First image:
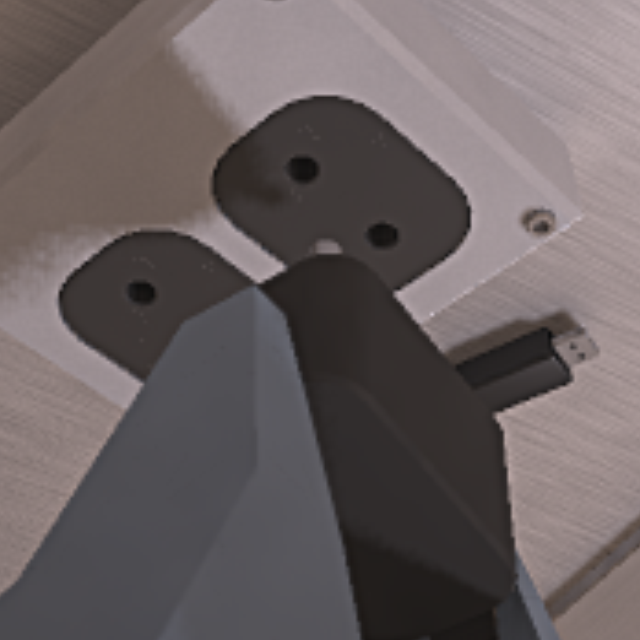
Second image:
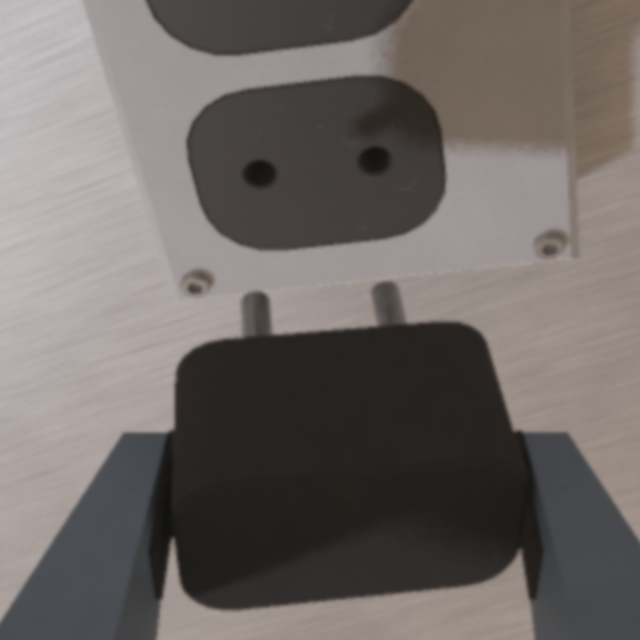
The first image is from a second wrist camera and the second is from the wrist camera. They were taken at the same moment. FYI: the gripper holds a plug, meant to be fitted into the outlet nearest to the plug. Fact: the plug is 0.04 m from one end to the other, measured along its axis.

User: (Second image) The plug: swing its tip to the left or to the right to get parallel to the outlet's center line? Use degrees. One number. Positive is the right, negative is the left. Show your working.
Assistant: Tip at [320, 294]
30 mm back along its center line: [343, 467]
If it were straight, that would be at [316, 464]
The difference has a component of 27.6 px to the right
At about 8.16 px/mm, that's 27.6 / 8.16 = 3.4 mm
Its tail end leans asin(3.4 / 30) = 7° that way, so its tip points to the left
=> 7
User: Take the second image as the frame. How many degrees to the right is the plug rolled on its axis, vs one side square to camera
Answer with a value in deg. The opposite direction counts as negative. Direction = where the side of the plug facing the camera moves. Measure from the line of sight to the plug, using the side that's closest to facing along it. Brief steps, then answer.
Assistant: Across its tip, its midline runs from [240, 300] to [398, 288]
Square to the camera, that would run from [241, 305] to [398, 283]
So it's rolled about 5° to the right
=> 5
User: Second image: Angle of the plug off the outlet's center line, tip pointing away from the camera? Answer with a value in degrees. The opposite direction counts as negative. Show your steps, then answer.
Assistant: If it were straight, the plug would be seen about 43° from end-on
It's seen about 44° from end-on
Its tail end leans 44 - 43 = 1° further from the camera, so its tip points nearer to the camera
=> -1
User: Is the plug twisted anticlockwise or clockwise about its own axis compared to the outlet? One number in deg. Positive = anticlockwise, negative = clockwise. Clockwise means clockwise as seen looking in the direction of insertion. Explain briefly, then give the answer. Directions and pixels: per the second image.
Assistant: Across its tip, its midline runs from [240, 300] to [398, 288]
Matched to the outlet, that would run from [242, 308] to [398, 279]
So it's rolled about 8° clockwise
=> -8
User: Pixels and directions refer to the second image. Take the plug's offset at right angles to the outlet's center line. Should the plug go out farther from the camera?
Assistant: No
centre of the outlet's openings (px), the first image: [342, 204]
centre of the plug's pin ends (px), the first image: [364, 296]
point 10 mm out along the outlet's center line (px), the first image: [341, 245]
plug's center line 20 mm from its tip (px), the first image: [359, 395]
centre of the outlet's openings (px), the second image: [317, 167]
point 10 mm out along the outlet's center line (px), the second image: [316, 205]
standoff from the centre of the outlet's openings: 24.7 mm
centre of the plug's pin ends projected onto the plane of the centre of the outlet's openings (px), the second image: [322, 191]
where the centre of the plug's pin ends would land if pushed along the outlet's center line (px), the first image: [363, 188]
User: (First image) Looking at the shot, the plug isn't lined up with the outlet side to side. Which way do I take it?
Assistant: Left
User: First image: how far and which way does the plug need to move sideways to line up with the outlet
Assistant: 3.4 mm left
